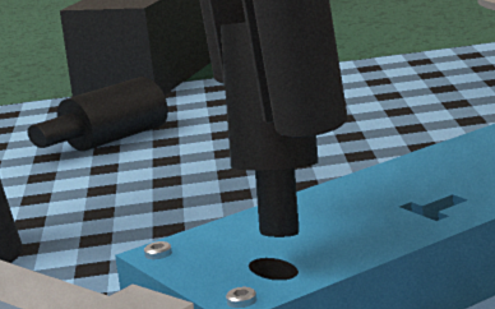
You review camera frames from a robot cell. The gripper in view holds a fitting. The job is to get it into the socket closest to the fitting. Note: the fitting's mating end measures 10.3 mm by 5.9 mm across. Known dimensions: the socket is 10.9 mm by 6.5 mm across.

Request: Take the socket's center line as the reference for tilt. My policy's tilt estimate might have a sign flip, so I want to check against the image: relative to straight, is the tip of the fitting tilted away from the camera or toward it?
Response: The tip is tilted toward the camera.

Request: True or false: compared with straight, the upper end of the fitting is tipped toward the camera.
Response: False

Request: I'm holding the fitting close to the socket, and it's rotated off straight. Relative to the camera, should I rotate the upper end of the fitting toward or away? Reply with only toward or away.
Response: toward

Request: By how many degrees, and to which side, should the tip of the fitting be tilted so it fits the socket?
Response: 2° to the right

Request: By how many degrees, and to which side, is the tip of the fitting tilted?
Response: 2° to the left

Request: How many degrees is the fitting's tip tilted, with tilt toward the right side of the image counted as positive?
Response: -2°

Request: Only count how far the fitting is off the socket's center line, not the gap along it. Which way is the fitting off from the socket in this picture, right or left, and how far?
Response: Right, 2 mm

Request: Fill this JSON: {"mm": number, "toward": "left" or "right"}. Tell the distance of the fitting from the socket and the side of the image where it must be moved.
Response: {"mm": 2, "toward": "left"}
